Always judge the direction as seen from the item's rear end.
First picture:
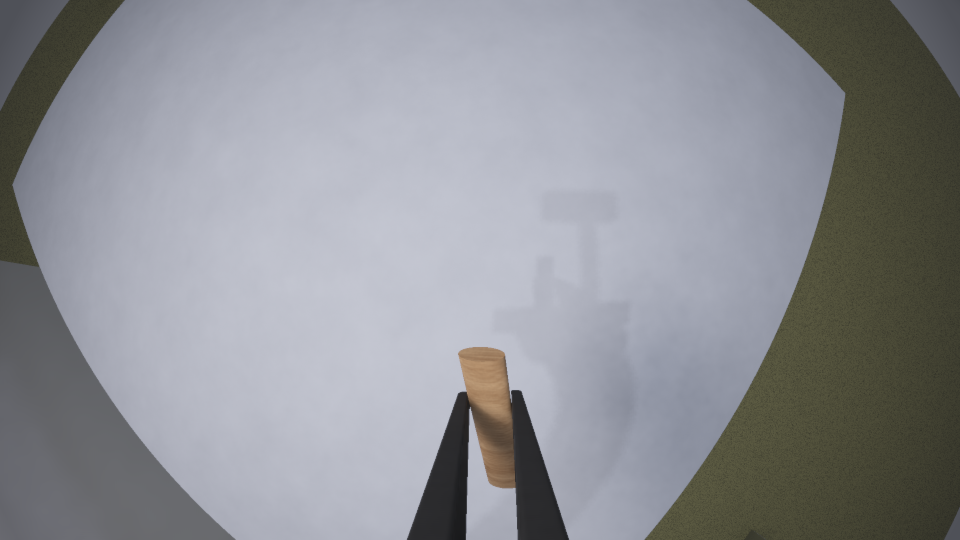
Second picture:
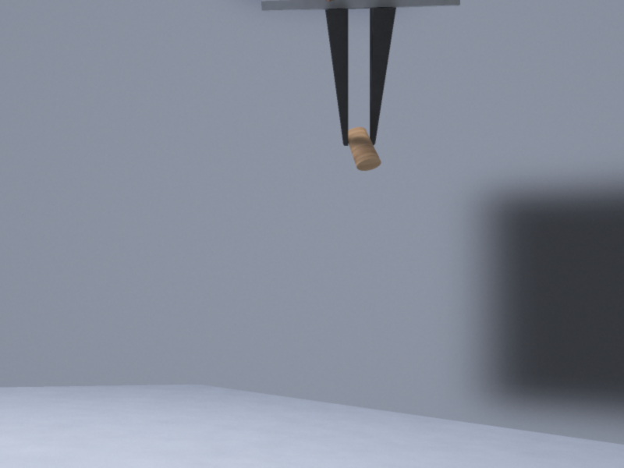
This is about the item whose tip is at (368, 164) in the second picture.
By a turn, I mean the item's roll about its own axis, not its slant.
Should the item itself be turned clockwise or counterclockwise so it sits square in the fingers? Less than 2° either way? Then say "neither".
Counterclockwise
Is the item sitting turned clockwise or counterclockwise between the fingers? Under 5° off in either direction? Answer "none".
Clockwise
